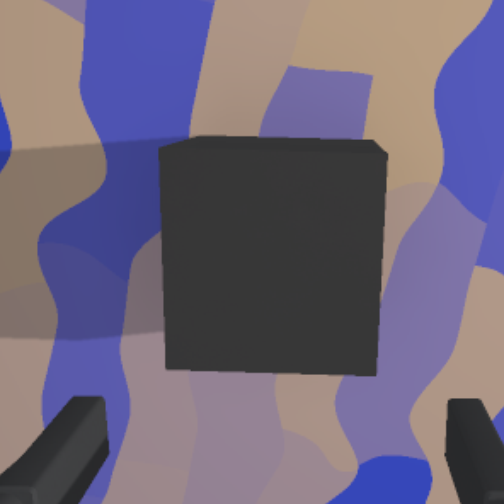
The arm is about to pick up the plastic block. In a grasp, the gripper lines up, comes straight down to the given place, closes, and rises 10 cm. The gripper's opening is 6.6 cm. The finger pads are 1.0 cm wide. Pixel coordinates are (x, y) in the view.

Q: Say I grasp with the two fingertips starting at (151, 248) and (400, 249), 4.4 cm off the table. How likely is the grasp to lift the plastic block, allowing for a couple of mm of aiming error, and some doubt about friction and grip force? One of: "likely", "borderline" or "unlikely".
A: likely
